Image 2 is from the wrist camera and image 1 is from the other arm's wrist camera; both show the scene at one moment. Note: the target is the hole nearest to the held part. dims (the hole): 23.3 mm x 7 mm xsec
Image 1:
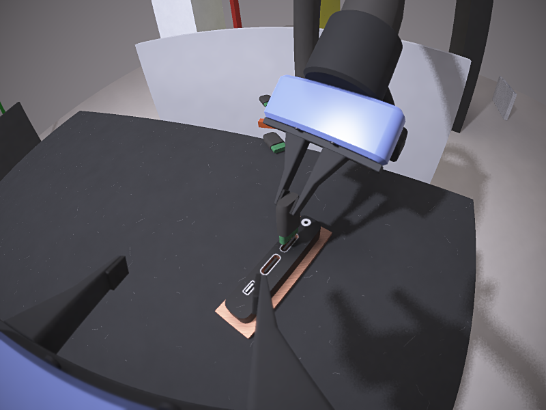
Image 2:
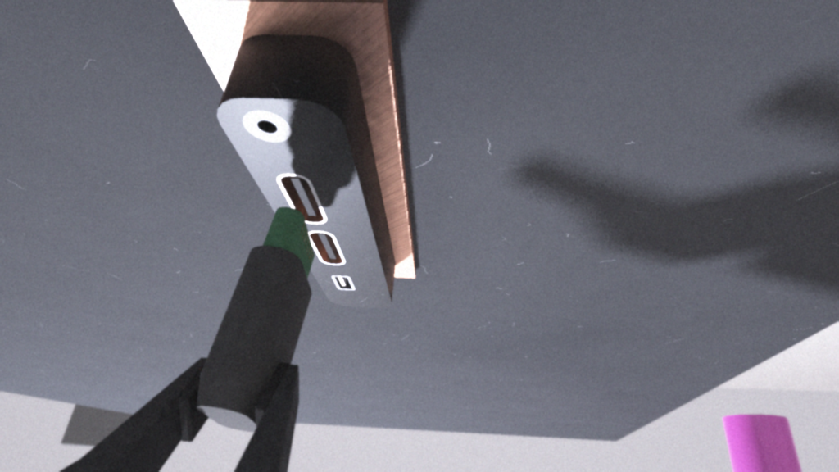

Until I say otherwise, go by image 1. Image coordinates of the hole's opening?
(289, 242)
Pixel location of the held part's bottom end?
(289, 236)
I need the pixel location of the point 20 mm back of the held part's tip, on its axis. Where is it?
(288, 221)
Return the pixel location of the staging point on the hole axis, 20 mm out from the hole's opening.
(288, 230)
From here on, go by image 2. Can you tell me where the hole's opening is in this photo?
(303, 200)
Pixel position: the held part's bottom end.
(296, 234)
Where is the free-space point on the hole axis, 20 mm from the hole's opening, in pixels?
(288, 270)
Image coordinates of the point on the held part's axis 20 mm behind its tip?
(272, 304)
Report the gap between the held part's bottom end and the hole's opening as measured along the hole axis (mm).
10 mm
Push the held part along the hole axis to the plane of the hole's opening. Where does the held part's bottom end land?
(303, 201)
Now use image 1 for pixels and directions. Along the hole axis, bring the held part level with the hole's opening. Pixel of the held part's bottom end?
(289, 242)
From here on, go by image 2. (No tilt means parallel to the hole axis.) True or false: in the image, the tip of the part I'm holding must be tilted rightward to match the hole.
False
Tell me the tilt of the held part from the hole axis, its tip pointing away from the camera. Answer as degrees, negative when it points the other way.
5
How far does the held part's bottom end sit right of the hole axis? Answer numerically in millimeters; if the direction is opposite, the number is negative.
0
